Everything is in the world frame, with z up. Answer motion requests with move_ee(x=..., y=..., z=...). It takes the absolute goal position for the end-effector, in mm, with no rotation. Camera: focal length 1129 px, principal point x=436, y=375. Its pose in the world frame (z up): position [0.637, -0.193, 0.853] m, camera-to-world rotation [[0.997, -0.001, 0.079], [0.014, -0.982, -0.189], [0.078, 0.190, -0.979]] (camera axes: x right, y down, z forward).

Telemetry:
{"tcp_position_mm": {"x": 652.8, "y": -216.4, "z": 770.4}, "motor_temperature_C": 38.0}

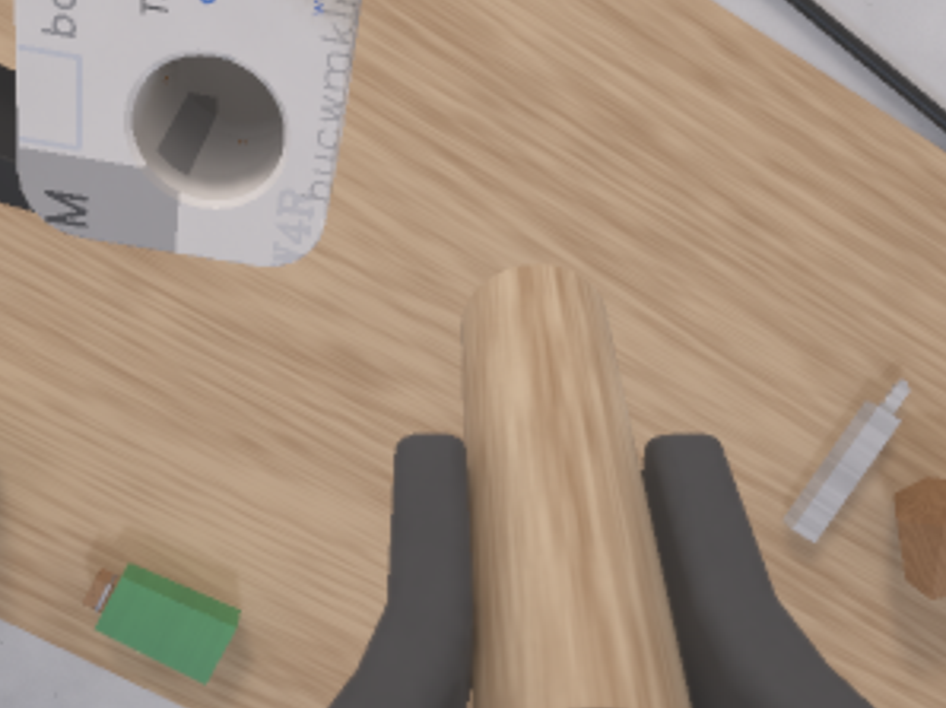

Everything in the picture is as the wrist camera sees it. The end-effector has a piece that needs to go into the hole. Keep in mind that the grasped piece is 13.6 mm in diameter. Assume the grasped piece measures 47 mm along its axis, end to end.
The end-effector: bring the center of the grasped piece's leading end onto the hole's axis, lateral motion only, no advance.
move_ee(x=621.5, y=-203.9, z=773.1)

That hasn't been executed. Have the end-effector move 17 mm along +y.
move_ee(x=652.8, y=-199.4, z=770.4)
